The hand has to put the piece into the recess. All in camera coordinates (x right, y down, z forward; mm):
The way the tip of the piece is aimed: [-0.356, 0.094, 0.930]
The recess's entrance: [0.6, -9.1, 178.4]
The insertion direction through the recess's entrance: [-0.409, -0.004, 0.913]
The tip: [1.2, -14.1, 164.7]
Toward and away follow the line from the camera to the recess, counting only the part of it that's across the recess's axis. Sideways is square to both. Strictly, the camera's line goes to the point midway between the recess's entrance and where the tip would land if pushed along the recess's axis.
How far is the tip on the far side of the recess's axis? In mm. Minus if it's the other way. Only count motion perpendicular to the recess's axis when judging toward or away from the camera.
-4.2
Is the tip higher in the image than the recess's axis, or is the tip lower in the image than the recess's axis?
Higher
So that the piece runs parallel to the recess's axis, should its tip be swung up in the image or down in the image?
Up
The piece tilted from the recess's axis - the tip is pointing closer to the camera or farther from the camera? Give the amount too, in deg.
Farther, 2 deg
